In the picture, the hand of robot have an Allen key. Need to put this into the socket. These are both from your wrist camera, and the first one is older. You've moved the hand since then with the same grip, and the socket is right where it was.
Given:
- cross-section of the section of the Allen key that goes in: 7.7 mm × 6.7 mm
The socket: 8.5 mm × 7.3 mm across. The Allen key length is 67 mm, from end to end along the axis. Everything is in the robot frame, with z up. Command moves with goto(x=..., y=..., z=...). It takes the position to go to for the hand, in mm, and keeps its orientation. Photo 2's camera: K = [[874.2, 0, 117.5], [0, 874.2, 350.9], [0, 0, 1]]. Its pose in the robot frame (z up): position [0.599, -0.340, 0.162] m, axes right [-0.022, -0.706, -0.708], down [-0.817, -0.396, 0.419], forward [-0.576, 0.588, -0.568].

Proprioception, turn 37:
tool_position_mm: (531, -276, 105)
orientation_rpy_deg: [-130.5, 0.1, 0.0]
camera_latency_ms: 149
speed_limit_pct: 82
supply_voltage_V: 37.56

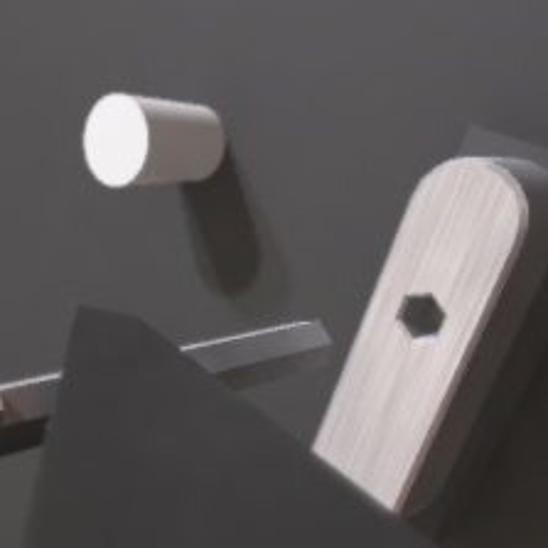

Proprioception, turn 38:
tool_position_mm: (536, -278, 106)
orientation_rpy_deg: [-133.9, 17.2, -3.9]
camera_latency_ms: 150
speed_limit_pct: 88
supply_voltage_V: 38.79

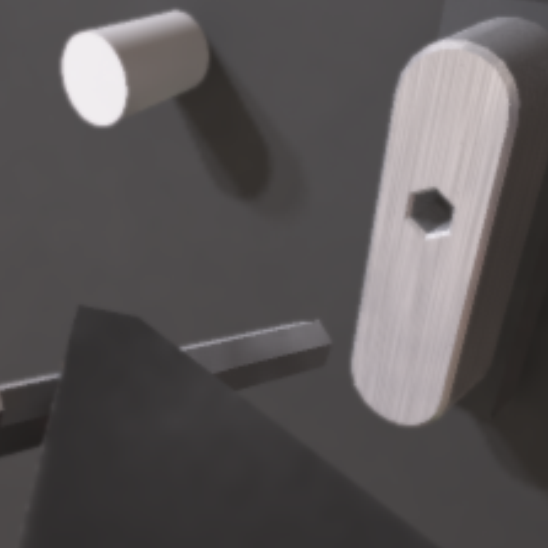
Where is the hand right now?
(536, -278, 106)
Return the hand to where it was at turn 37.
goto(x=531, y=-276, z=105)
